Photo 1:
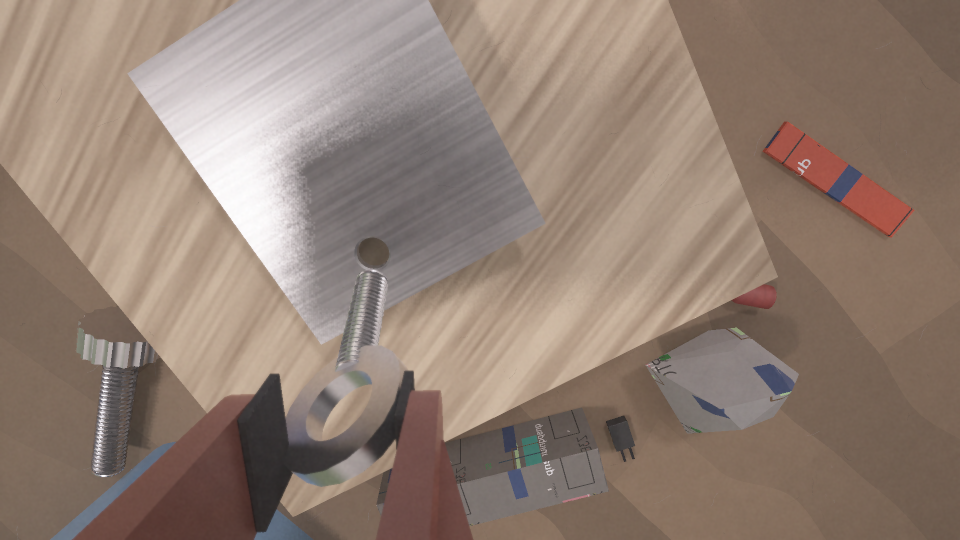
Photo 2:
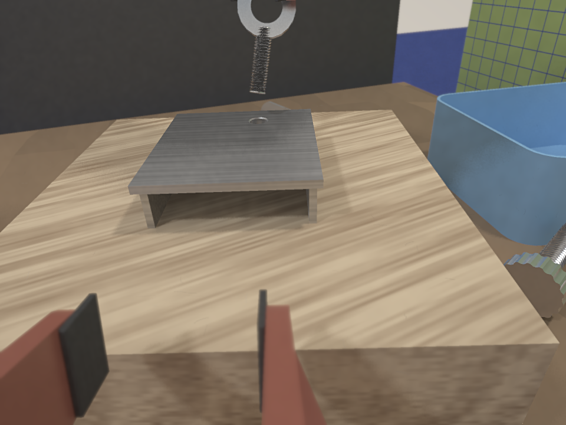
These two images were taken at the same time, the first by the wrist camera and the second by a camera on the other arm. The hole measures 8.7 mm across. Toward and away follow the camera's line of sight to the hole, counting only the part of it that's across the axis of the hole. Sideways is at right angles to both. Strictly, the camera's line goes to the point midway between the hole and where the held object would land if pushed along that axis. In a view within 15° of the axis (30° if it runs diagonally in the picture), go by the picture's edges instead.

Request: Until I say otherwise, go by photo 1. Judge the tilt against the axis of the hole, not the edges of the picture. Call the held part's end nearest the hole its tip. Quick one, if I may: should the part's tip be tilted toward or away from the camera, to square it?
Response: Away
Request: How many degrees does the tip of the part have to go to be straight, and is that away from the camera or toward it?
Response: 18°, away from the camera
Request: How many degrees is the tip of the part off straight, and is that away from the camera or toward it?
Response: 18°, toward the camera
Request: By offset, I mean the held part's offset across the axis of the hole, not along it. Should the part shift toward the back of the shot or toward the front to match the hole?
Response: Toward the front
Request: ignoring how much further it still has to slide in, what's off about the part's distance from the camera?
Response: it's too far
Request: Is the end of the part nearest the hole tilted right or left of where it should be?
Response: left
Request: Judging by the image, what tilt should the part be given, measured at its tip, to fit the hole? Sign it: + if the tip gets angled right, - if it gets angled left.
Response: 11°
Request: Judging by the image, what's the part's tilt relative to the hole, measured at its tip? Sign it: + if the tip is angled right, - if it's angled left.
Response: -11°
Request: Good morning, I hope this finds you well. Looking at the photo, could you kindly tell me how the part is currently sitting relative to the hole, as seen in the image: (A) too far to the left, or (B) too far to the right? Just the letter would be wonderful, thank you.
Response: B
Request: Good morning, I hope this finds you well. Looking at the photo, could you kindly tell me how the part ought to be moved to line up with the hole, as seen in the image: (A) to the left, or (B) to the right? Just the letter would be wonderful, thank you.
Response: A
